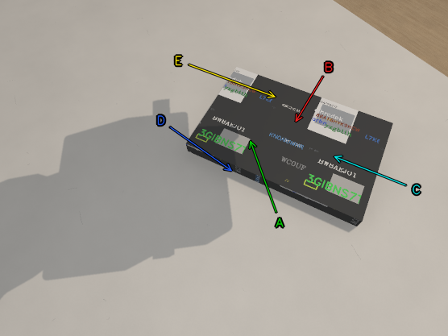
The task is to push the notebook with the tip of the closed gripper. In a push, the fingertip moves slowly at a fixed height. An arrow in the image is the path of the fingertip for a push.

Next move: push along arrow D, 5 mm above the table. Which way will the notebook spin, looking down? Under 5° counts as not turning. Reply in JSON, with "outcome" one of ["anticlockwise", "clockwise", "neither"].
{"outcome": "anticlockwise"}
